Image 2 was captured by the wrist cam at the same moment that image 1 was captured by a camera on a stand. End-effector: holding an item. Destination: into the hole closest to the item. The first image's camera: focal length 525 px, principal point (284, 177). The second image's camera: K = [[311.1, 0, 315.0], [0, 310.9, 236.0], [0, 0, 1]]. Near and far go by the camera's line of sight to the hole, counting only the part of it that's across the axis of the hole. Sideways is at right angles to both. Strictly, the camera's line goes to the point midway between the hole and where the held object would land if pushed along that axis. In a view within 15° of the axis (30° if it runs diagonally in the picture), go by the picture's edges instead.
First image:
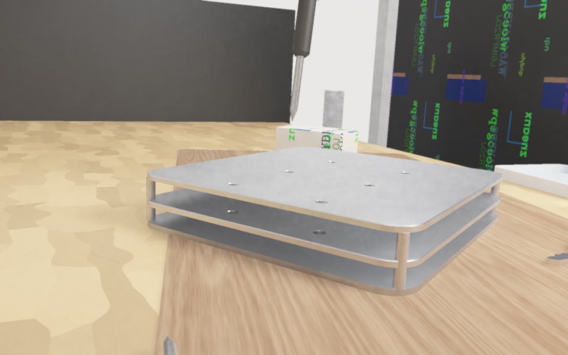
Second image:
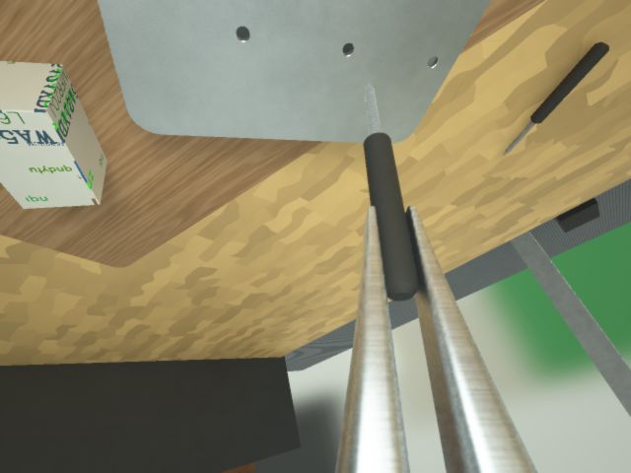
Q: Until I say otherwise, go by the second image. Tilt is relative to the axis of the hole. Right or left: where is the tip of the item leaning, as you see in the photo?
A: right
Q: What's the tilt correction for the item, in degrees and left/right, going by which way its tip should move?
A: 11.3° left
